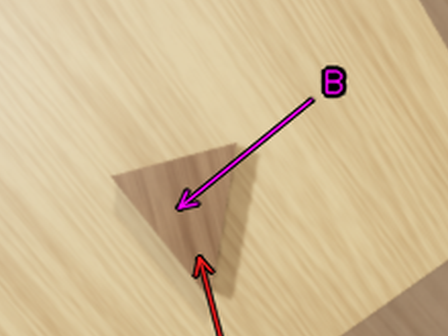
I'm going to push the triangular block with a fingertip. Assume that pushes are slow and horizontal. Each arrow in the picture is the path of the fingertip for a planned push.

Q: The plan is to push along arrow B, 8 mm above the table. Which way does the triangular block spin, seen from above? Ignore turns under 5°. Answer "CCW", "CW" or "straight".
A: CCW
